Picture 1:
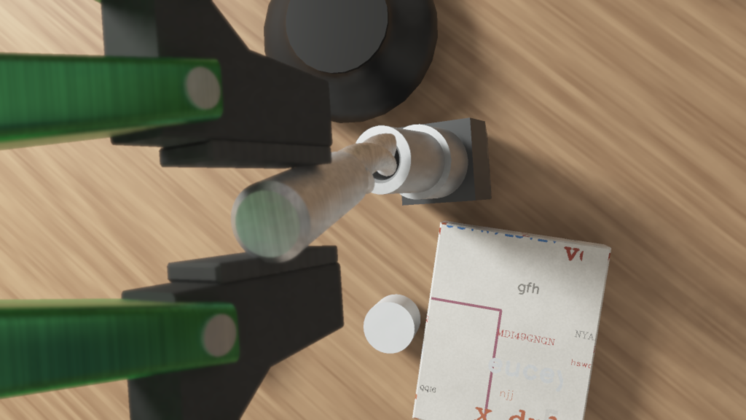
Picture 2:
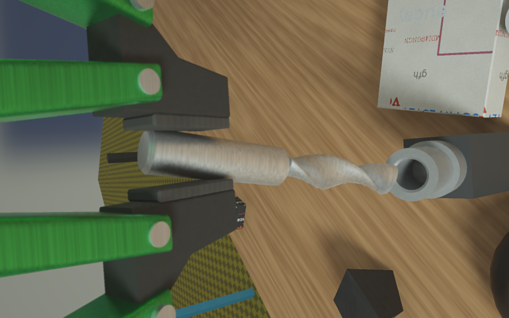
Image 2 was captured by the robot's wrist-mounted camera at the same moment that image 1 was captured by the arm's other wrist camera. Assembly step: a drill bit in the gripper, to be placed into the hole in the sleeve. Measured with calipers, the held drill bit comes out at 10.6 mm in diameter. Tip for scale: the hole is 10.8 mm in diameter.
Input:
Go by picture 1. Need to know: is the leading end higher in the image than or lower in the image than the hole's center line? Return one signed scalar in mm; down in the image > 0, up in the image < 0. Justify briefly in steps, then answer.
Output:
Leading end at [385, 153], hole at [380, 160]
Gap along the axis ≈ 5.7 mm
Pushed straight in, it lands at [396, 154]
Its miss has a component of 7.1 px up in the image
Scale that way ≈ 3.78 px/mm
Offset = 7.1 / 3.78 = 1.9 mm
Final answer: -1.9
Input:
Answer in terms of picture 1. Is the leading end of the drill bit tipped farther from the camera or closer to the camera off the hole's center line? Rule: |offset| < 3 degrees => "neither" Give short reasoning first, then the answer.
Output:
Leading end at [385, 153]
50 mm back along its center line: [335, 183]
If it were straight, that would be at [254, 143]
The difference has a component of 72.8 px closer to the camera
At about 4.42 px/mm, that's 72.8 / 4.42 = 16.5 mm
Its rear end leans asin(16.5 / 50) = 19° that way, so its leading end points farther from the camera
Final answer: Farther
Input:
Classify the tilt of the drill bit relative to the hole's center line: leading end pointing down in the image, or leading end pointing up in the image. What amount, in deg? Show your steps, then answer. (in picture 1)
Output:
Leading end at [385, 153]
50 mm back along its center line: [335, 183]
If it were straight, that would be at [254, 143]
The difference has a component of 33.7 px down in the image
At about 5.55 px/mm, that's 33.7 / 5.55 = 6.1 mm
Its rear end leans asin(6.1 / 50) = 7° that way, so its leading end points up in the image
Final answer: 7 degrees up
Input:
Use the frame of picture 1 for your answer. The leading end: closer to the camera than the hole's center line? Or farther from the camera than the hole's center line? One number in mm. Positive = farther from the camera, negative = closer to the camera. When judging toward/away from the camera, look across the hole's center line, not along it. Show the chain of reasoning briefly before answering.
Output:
Picture 1: leading end at [385, 153], hole at [380, 160]
Picture 2: leading end at [389, 179], hole at [409, 174]
Let g be the gap along the axis, d the offset away from picture 1's camera, and s the offset downward in picture 1
s ≈ -1.9 mm
In picture 1 it looks -1.2 mm out along the axis: 0.49 g + 0.87 d + 0.01 s = -1.2
In picture 2 it looks 6.5 mm out along the axis: 0.31 g - 0.88 d - 0.37 s = 6.5
Solving: g = 5.7 mm, d = -4.6 mm
Final answer: -4.6
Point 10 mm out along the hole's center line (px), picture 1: [360, 159]
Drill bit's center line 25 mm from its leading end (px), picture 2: [336, 173]
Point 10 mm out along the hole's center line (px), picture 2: [399, 177]
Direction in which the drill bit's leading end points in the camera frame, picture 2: [0.84, 0.11, 0.53]
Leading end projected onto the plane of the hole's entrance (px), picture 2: [395, 178]
